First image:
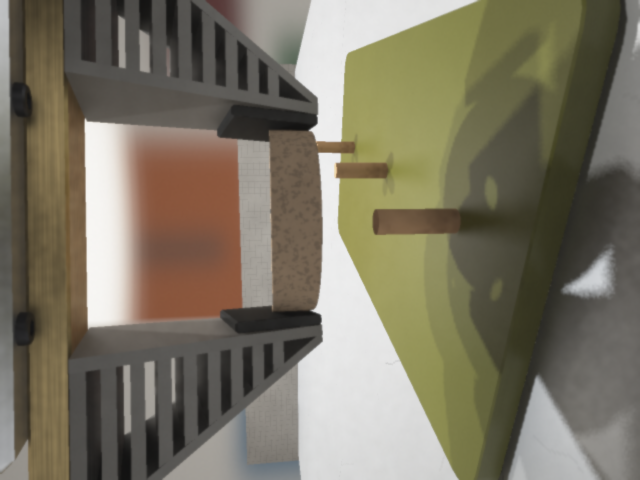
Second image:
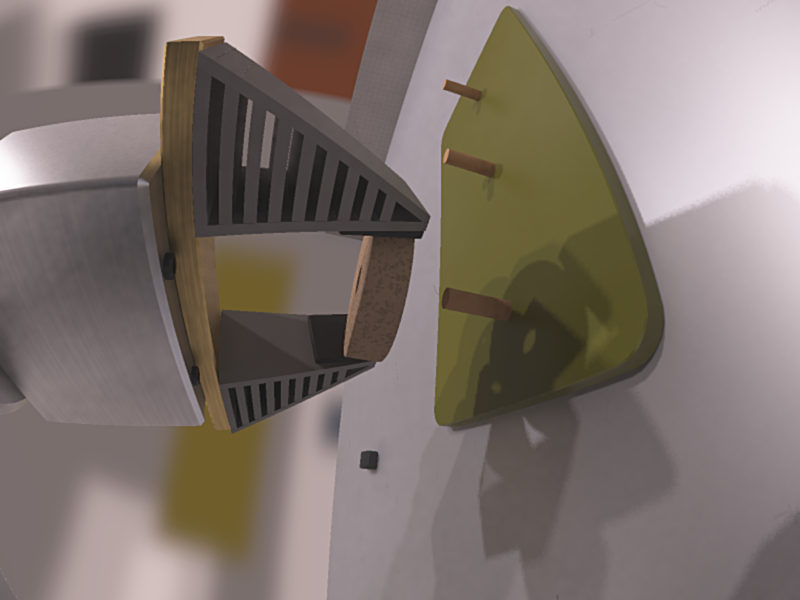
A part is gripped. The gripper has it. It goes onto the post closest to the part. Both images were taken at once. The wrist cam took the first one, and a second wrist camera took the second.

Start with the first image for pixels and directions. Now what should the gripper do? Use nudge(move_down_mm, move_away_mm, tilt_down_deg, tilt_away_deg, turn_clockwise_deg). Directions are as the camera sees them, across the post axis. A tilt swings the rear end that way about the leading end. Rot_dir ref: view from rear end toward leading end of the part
nudge(0.4, 0.2, 0, 0, 0)
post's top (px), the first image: [375, 222]
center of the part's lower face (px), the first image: [311, 221]
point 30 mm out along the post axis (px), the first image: [247, 223]
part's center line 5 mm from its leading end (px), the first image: [289, 221]
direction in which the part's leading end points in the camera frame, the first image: [0.99, -0.02, 0.12]
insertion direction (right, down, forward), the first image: [0.99, -0.02, 0.12]
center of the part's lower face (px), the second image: [392, 286]
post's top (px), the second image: [445, 298]
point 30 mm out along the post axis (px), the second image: [338, 276]
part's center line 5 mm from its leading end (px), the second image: [374, 283]
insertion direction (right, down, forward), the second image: [0.96, 0.19, 0.20]
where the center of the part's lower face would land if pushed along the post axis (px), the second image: [446, 297]
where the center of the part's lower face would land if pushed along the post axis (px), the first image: [375, 220]
